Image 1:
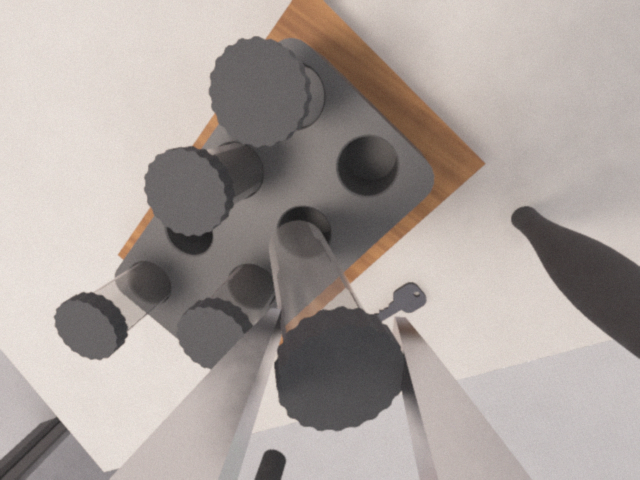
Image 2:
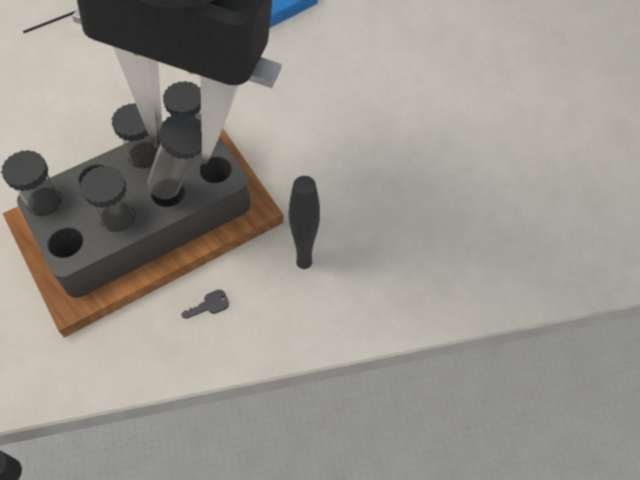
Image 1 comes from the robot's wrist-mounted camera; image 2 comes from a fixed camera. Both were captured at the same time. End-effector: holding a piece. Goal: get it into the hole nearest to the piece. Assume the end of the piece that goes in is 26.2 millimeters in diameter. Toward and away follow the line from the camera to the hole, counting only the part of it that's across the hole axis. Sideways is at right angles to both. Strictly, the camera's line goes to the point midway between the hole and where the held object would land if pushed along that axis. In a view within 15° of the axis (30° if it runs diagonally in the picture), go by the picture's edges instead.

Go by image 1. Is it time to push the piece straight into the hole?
No. Swing the piece's rear end 21 degrees left, pivoting on its tip. Move the piece 1.7 mm toward the top of the picture. Then slide it straight in.
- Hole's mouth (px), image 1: (303, 232)
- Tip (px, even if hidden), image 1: (296, 246)
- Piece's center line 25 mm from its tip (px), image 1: (305, 270)
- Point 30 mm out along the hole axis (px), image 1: (288, 256)
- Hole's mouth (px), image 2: (167, 192)
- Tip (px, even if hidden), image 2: (163, 184)
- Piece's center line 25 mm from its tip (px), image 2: (169, 171)
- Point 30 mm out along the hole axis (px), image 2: (161, 172)
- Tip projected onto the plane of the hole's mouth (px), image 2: (166, 194)
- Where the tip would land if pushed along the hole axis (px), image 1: (303, 236)
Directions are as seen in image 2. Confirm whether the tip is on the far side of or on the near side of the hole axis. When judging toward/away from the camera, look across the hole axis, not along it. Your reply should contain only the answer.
Near side
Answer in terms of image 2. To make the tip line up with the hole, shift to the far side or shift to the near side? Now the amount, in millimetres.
Far side, 1.3 mm
